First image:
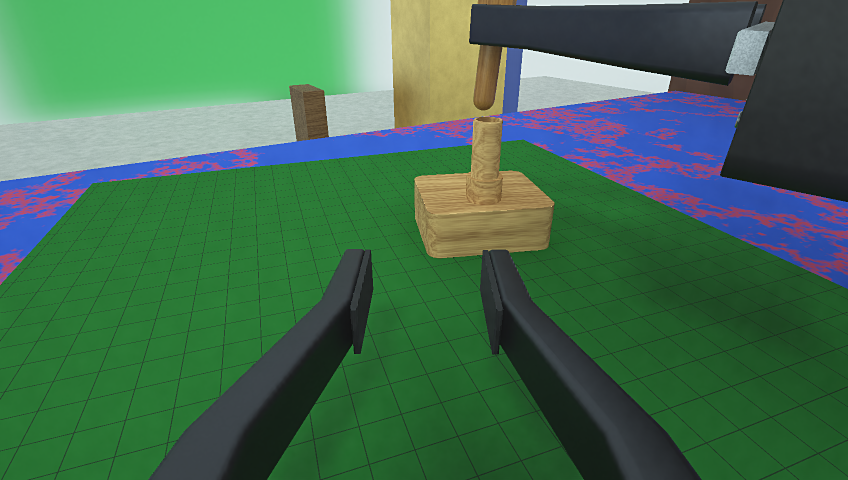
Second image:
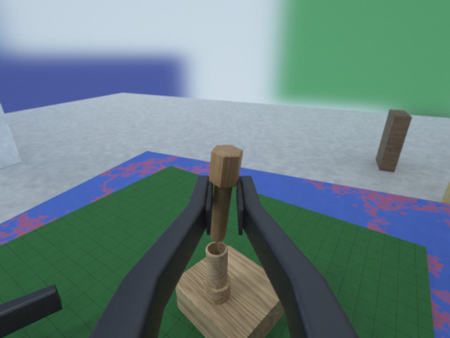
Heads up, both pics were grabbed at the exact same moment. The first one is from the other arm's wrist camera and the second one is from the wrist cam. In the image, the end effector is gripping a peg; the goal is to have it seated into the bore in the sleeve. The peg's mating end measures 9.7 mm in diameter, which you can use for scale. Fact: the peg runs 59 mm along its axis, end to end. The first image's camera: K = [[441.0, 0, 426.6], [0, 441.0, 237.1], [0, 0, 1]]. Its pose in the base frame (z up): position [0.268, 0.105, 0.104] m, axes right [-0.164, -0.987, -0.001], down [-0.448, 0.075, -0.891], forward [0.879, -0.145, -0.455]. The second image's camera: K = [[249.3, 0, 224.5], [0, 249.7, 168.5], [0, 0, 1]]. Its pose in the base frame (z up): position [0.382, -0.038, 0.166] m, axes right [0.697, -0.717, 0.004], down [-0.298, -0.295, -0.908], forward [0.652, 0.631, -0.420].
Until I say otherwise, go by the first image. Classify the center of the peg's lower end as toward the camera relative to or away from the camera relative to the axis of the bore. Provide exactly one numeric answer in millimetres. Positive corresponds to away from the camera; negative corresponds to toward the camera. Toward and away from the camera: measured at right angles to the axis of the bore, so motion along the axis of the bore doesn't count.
2

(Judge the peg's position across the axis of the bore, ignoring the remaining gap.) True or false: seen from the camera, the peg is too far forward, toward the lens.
False

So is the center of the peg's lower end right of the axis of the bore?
no

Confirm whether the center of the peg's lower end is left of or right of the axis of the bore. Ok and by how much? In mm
3 mm left

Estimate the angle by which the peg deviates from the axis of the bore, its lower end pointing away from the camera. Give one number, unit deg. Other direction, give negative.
-4

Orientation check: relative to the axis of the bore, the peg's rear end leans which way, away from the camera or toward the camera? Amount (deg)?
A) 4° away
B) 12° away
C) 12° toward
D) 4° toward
A

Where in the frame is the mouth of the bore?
(488,119)

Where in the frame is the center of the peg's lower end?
(482,110)

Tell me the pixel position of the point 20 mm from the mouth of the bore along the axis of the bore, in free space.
(490,72)

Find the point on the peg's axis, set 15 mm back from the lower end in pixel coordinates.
(487,74)

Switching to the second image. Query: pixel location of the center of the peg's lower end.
(217,239)

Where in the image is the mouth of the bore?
(216,248)

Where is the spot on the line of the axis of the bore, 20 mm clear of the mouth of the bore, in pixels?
(216,220)

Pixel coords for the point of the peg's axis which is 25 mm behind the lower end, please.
(221,205)

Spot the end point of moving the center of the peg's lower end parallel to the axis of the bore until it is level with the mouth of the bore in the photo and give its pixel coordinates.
(217,244)

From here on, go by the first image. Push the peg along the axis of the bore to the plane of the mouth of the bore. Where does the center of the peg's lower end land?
(481,118)
